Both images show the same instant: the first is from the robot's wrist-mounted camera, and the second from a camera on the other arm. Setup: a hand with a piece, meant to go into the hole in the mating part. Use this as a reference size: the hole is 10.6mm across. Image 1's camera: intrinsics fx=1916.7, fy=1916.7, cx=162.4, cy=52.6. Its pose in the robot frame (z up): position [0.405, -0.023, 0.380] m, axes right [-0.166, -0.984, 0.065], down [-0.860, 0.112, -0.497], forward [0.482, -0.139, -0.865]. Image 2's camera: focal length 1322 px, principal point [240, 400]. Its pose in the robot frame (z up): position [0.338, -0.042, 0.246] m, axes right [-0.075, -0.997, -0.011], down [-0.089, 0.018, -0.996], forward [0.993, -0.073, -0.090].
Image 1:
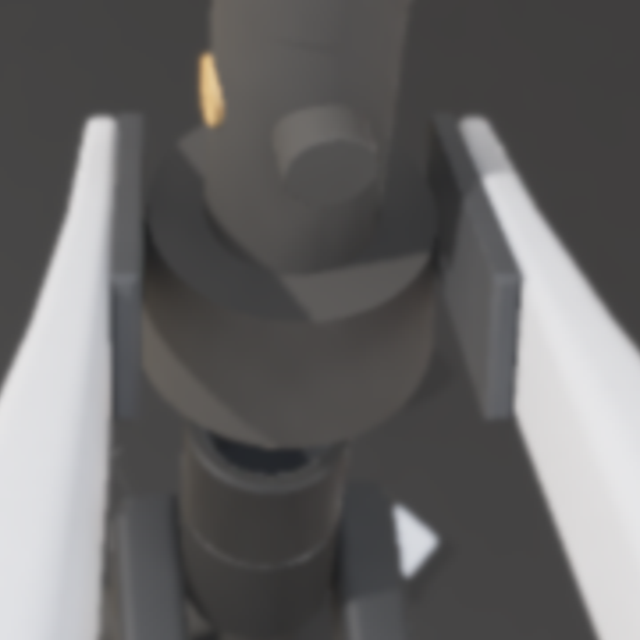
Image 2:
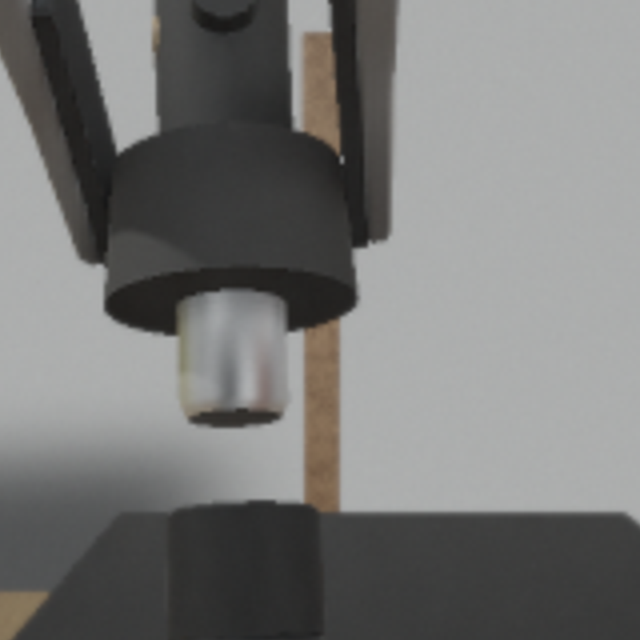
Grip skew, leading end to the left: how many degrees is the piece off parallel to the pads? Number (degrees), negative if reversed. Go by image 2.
1

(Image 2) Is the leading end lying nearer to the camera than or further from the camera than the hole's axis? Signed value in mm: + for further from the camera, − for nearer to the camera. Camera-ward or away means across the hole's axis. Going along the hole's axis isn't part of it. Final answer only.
-4.1

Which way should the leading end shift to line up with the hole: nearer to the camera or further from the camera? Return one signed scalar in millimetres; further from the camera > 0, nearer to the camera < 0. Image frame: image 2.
4.1

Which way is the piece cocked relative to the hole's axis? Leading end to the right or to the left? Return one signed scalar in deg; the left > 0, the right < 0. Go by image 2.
0
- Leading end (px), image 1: [274, 404]
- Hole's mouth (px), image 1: [267, 419]
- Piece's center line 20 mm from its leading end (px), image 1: [289, 239]
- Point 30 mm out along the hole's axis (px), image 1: [288, 176]
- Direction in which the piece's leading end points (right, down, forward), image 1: [-0.01, 0.73, 0.68]
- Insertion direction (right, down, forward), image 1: [-0.01, 0.73, 0.68]
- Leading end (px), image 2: [234, 418]
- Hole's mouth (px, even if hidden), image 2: [242, 510]
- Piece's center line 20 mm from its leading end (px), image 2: [227, 203]
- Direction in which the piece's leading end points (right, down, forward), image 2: [0.03, 0.98, -0.21]
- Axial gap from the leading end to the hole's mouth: 7.7 mm
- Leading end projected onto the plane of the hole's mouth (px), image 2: [237, 505]
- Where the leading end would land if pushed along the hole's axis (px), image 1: [269, 460]
